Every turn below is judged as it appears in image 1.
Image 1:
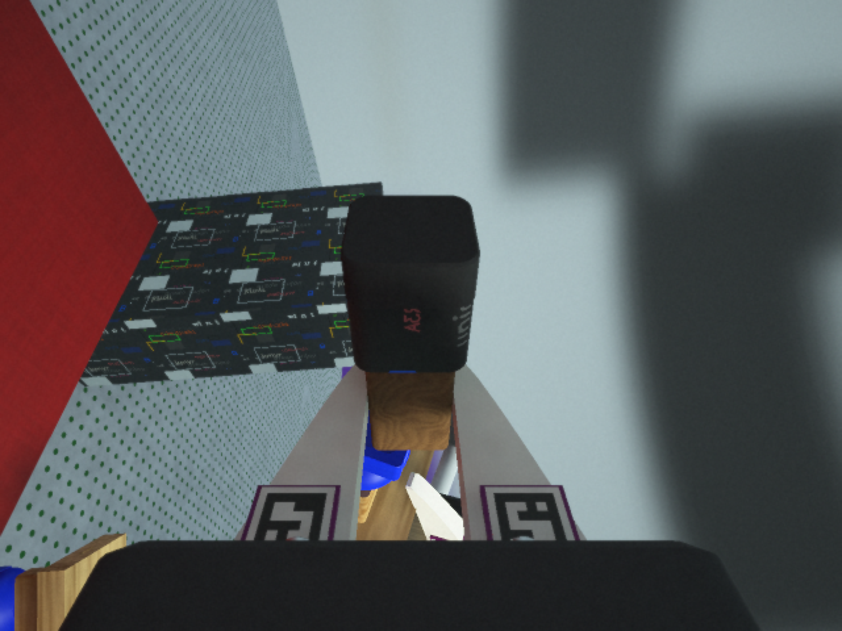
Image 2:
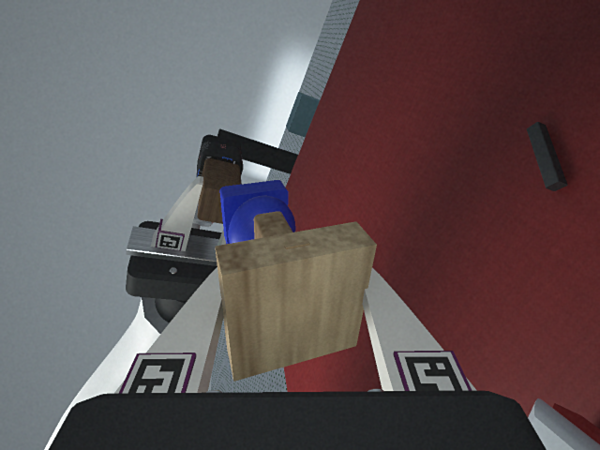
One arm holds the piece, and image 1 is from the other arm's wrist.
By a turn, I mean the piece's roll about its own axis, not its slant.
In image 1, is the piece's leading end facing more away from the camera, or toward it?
toward
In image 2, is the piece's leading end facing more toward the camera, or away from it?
away
